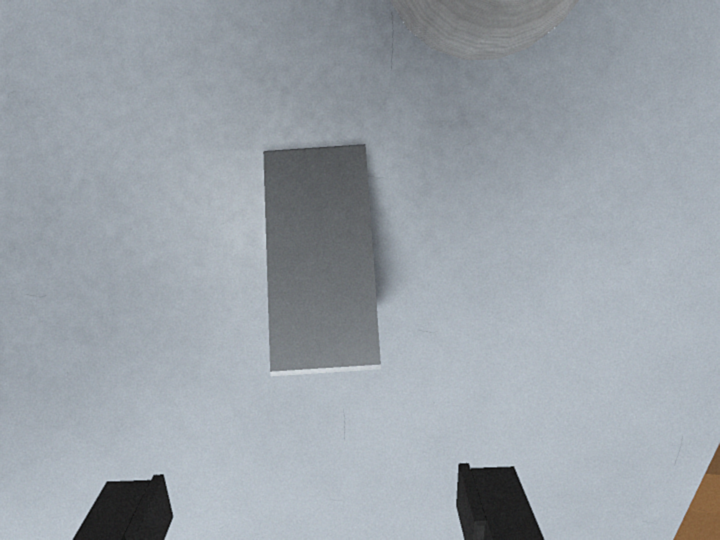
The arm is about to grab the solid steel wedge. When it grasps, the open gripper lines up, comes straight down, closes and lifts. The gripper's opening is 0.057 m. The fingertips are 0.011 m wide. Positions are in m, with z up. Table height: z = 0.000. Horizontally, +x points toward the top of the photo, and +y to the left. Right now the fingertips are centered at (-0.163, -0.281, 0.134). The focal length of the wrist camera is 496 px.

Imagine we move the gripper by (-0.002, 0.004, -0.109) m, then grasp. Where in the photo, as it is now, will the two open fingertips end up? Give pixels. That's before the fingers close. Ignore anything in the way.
(250, 284) and (392, 279)

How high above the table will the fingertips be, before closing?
0.025 m

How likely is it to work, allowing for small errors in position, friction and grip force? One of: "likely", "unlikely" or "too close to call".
likely

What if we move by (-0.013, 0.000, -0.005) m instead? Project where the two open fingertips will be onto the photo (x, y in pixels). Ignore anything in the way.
(187, 522) and (450, 512)

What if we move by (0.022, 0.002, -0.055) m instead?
(216, 284) and (416, 277)

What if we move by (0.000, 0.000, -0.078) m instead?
(245, 313) and (411, 307)
